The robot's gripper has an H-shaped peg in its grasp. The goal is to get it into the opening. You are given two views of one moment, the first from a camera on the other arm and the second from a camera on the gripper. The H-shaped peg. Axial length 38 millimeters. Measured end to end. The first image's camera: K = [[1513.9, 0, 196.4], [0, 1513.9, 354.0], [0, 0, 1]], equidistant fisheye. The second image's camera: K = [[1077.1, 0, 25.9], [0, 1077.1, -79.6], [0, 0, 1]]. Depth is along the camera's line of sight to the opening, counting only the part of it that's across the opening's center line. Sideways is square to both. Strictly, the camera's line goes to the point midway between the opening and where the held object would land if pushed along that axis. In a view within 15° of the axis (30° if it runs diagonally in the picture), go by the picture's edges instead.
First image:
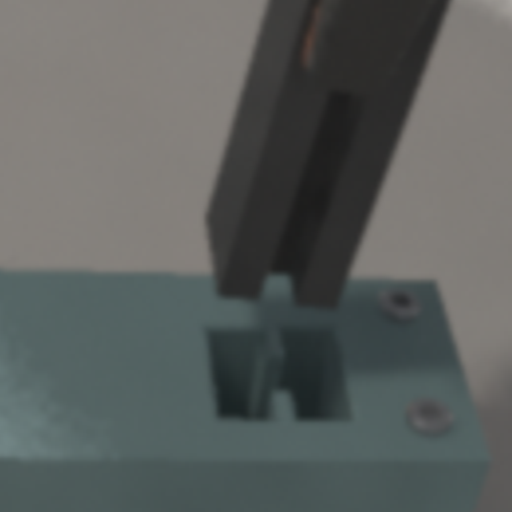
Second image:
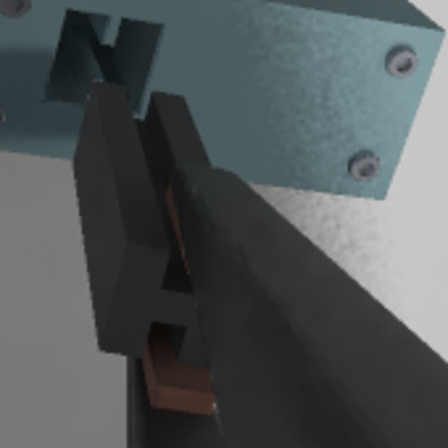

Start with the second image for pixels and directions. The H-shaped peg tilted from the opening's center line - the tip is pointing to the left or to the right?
Right

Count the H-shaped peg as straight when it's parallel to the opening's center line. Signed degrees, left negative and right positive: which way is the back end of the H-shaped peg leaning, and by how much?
-4°

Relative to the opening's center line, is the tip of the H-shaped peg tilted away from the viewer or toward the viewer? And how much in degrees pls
6 degrees away

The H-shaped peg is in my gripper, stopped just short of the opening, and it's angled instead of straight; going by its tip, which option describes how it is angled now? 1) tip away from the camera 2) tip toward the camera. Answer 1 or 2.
1

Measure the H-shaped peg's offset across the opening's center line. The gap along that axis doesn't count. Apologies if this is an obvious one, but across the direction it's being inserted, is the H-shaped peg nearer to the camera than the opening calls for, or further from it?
further

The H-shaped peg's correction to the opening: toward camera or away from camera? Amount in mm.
Toward camera, 4.4 mm.
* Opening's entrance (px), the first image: (278, 370)
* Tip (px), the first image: (269, 263)
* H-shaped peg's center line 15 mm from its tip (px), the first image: (308, 143)
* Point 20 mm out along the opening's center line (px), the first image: (307, 214)
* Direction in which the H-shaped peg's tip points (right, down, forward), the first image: [-0.22, 0.71, 0.67]
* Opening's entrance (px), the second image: (103, 63)
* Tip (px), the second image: (127, 130)
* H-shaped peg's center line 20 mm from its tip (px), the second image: (148, 210)
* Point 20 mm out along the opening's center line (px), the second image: (137, 136)
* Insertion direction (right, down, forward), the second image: [-0.14, -0.32, 0.94]
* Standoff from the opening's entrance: 10.9 mm
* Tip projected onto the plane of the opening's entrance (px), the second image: (110, 91)
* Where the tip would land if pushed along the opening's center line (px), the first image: (255, 344)
